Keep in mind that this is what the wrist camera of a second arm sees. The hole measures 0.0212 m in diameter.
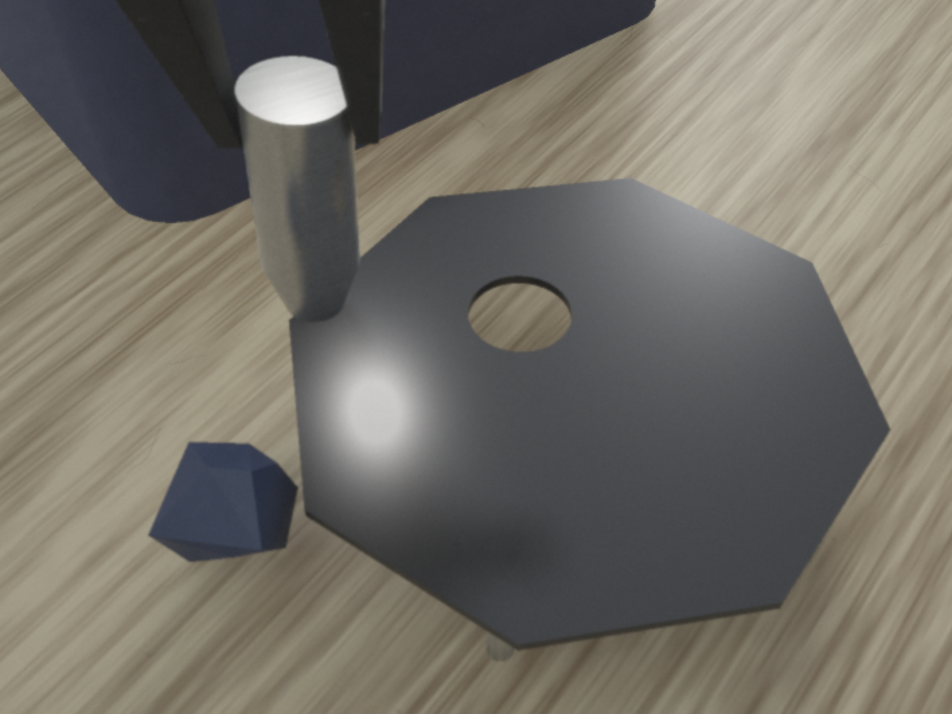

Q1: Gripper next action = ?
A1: Tilt the gripped round peg's top 4 deg to the left, pivoting on its lower end. Move the gripped round peg 41.2 mm to the right and 6.1 mm nearer to the camera. Then guide it straight in.
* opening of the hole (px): (520, 312)
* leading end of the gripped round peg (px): (314, 301)
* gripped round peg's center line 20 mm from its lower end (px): (307, 223)
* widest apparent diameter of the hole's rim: 104 px
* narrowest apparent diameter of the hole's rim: 75 px
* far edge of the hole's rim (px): (514, 275)
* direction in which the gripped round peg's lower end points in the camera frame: [-0.11, 0.60, 0.79]
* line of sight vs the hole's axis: 44 deg

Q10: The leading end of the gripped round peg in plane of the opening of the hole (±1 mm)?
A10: yes
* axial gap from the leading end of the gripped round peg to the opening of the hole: 0.6 mm
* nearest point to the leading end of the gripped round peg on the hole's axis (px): (520, 310)
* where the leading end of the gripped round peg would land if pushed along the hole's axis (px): (314, 303)
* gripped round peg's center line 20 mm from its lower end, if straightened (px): (300, 225)
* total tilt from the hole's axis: 4 deg
